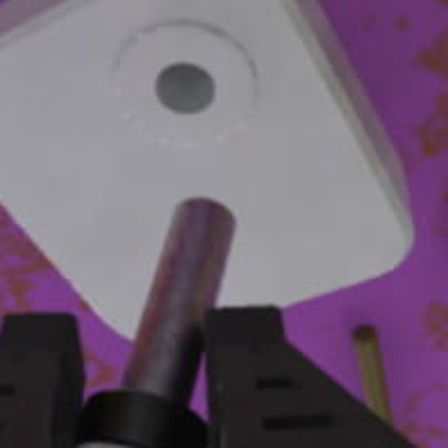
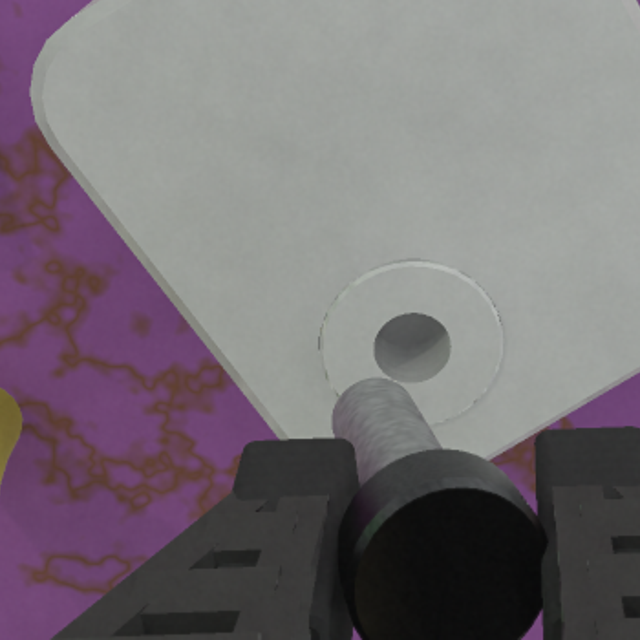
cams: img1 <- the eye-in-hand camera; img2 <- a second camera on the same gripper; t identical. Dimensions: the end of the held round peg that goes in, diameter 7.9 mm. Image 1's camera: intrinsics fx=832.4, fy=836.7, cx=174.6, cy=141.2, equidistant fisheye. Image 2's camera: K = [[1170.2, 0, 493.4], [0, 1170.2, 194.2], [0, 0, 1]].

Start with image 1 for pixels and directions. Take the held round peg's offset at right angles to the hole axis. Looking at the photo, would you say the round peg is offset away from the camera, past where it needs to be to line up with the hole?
Yes

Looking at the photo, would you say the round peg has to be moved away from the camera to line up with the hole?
No

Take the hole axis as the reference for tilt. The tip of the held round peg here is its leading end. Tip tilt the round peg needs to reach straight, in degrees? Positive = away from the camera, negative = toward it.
+11.4°

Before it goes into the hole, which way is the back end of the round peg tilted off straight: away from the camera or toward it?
The back end is tilted 11.4° away from the camera.

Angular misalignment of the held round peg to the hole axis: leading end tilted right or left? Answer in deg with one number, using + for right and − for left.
6.6

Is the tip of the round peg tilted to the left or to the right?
The tip is tilted to the right.

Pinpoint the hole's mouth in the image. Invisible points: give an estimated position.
(185, 89)

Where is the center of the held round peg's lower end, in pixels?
(206, 213)

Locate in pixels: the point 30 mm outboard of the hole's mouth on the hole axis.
(159, 234)

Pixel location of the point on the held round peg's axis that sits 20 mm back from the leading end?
(167, 353)

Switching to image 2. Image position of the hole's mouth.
(412, 348)

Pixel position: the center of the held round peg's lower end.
(372, 416)

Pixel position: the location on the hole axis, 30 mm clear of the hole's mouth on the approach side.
(431, 500)

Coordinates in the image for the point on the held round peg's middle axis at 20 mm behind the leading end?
(412, 498)

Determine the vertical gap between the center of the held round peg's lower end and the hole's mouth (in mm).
21.5

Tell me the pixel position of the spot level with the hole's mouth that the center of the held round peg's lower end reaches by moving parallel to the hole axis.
(368, 318)

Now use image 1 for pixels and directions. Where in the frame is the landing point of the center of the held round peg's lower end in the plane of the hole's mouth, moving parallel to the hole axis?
(218, 114)
